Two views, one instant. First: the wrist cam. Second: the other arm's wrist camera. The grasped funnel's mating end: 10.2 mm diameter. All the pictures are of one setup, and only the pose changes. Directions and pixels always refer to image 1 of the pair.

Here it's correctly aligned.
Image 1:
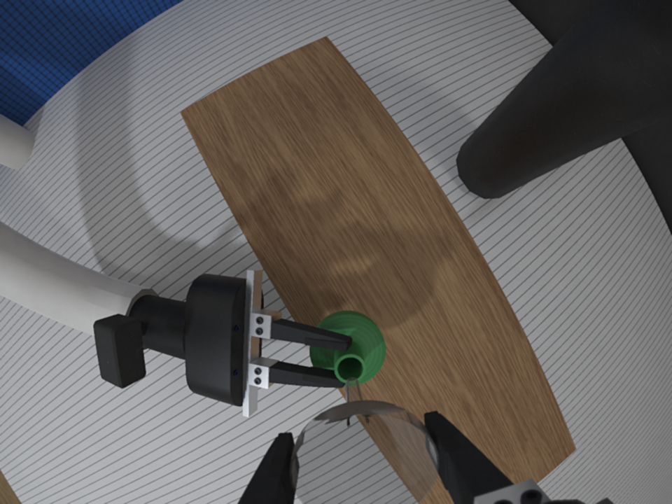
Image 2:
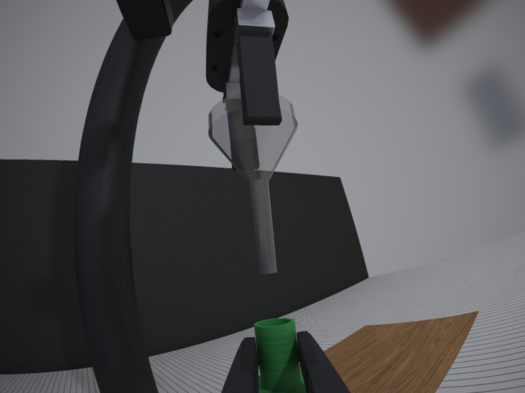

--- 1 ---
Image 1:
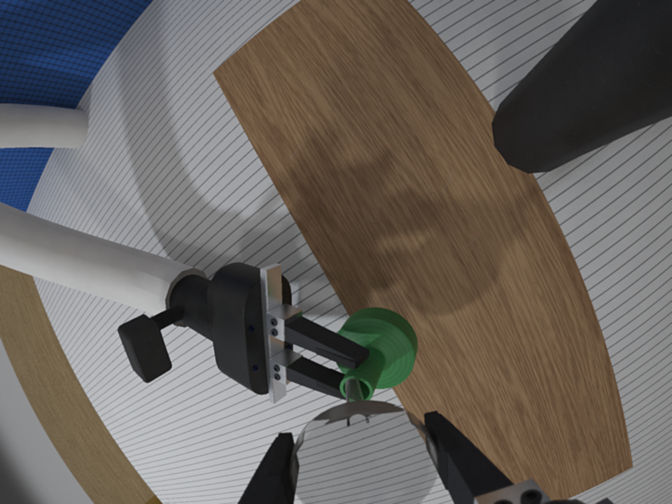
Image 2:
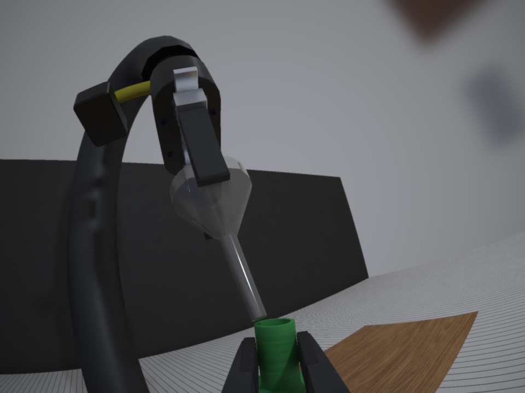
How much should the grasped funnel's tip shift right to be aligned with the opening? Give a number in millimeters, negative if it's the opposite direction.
4
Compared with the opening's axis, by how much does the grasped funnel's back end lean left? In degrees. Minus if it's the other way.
-13
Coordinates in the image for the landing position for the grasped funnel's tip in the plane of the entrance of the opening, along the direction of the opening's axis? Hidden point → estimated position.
(353, 380)

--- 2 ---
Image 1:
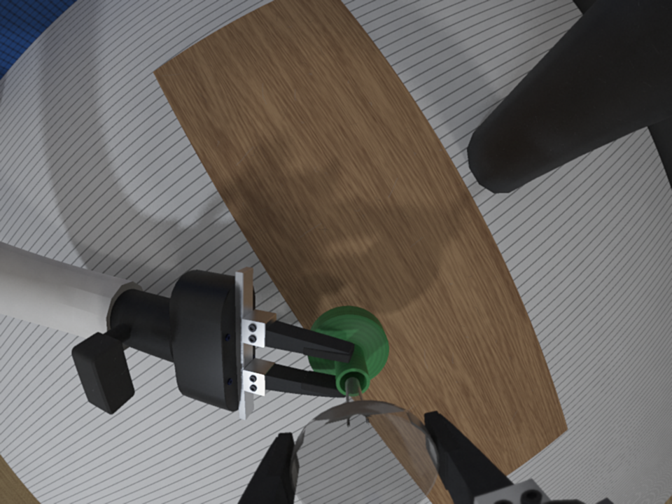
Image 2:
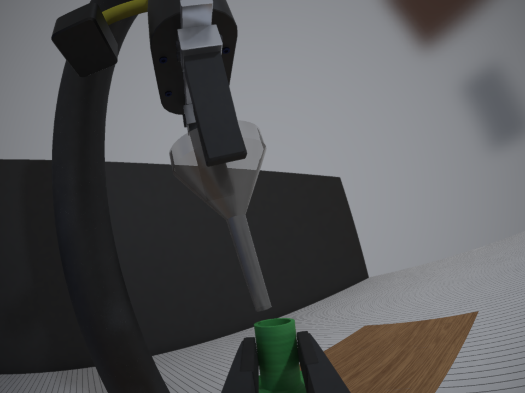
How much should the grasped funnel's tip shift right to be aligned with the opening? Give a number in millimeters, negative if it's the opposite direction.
1
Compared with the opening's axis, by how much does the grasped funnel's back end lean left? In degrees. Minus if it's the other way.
0
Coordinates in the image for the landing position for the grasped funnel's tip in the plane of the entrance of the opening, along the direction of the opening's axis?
(351, 376)
